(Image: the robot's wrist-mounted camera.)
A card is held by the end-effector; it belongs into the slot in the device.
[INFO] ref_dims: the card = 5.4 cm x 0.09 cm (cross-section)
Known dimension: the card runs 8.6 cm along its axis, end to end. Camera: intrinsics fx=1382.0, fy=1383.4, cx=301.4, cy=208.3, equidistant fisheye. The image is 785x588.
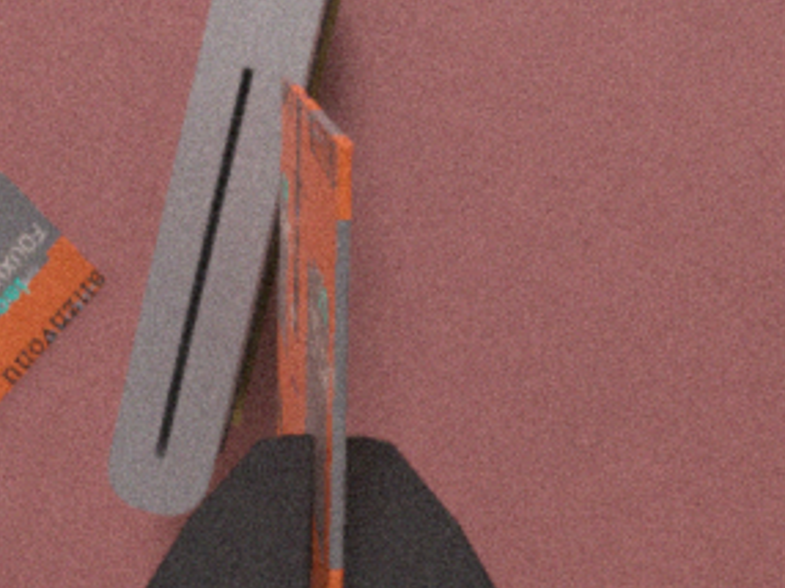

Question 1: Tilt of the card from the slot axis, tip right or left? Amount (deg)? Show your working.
Tip at (282, 289)
50 mm back along its center line: (305, 401)
If it were straight, that would be at (263, 376)
The difference has a component of 41.9 px right
At about 11.03 px/mm, that's 41.9 / 11.03 = 3.8 mm
Its back end leans asin(3.8 / 50) = 4° that way, so its tip points left
So: 4° left

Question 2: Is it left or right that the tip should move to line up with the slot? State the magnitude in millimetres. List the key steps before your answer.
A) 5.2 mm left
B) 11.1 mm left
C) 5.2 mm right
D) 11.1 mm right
Tip at (282, 289), slot at (202, 267)
Gap along the axis ≈ 10.7 mm
Pushed straight in, it lands at (285, 277)
Its miss has a component of 82.6 px right
Scale that way ≈ 7.46 px/mm
Offset = 82.6 / 7.46 = 11.1 mm
So: B

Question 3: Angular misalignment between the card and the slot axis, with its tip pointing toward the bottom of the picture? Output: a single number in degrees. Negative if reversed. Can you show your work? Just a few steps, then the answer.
Tip at (282, 289)
50 mm back along its center line: (305, 401)
If it were straight, that would be at (263, 376)
The difference has a component of 24.9 px toward the bottom of the picture
At about 10.73 px/mm, that's 24.9 / 10.73 = 2.3 mm
Its back end leans asin(2.3 / 50) = 3° that way, so its tip points toward the top of the picture
So: -3

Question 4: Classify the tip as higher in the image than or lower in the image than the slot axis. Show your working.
Tip at (282, 289), slot at (202, 267)
Gap along the axis ≈ 10.7 mm
Pushed straight in, it lands at (285, 277)
Its miss has a component of 9.6 px toward the bottom of the picture
Scale that way ≈ 7.4 px/mm
Offset = 9.6 / 7.4 = 1.3 mm
So: lower

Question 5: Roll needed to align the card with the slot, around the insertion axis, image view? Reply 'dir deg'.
cw 13

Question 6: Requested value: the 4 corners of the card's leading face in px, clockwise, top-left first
(281, 86), (288, 86), (283, 481), (276, 481)

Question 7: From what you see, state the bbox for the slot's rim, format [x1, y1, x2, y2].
[155, 72, 253, 453]

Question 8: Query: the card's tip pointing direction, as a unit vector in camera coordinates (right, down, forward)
[-0.05, -0.15, 0.99]

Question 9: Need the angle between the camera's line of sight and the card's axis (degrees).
12

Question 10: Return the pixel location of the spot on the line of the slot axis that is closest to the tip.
(194, 279)
